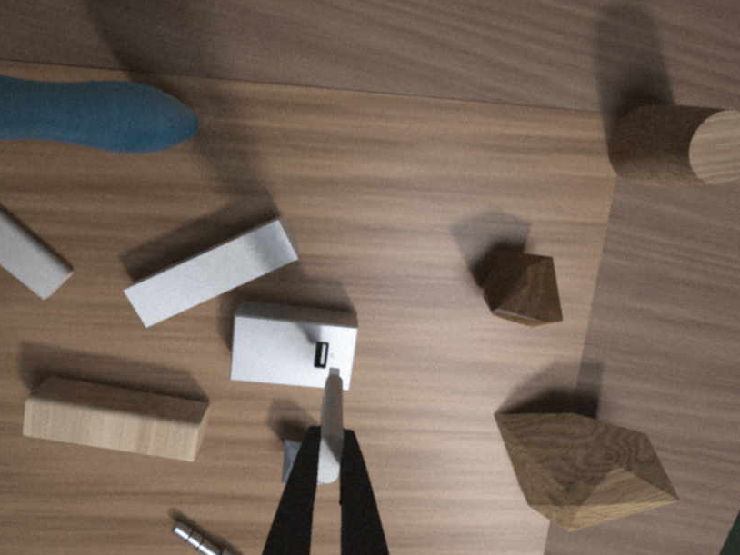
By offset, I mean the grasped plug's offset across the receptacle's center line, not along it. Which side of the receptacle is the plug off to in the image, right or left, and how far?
Right, 5.6 mm
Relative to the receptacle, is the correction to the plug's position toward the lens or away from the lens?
Toward the lens
